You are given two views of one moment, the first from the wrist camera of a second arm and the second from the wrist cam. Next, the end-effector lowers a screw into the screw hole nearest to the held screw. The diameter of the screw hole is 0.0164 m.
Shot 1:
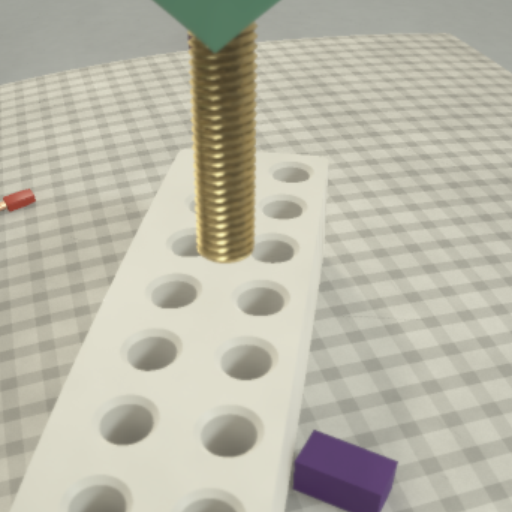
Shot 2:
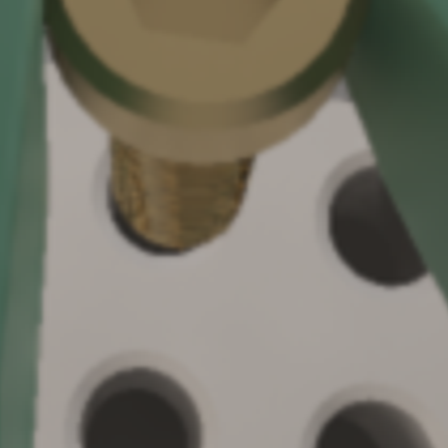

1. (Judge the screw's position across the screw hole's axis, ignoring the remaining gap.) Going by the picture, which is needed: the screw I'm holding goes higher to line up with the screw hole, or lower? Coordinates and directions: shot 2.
higher
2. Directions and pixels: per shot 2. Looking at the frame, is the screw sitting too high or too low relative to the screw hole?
Too low
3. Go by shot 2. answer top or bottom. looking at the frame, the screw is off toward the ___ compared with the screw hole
bottom
